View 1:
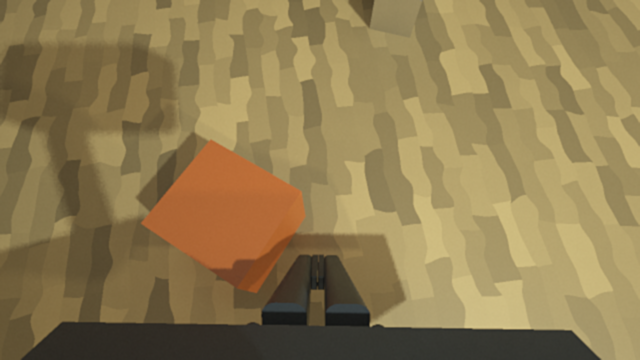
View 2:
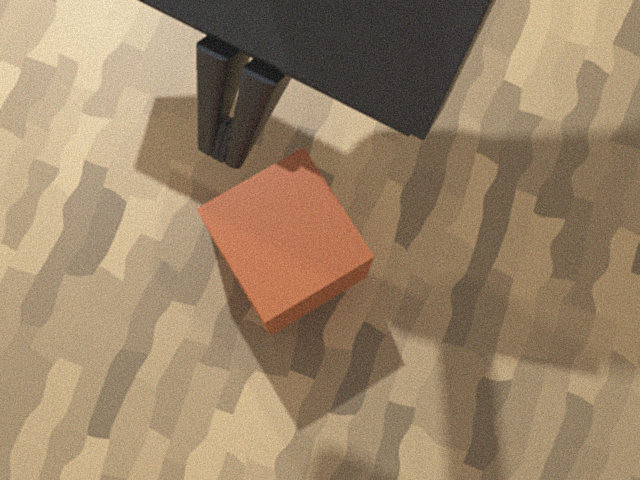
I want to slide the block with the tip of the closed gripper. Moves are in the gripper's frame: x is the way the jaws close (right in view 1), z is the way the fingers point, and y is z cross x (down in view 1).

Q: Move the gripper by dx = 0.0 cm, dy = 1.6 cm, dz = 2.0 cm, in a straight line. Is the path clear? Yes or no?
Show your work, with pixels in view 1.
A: Path of the gripper's tip: (318, 260) to (318, 267)
Height above the table: 2.0 cm to -0.5 cm
After 1.9 cm, a finger hits the table at (314, 270).
Answer: No
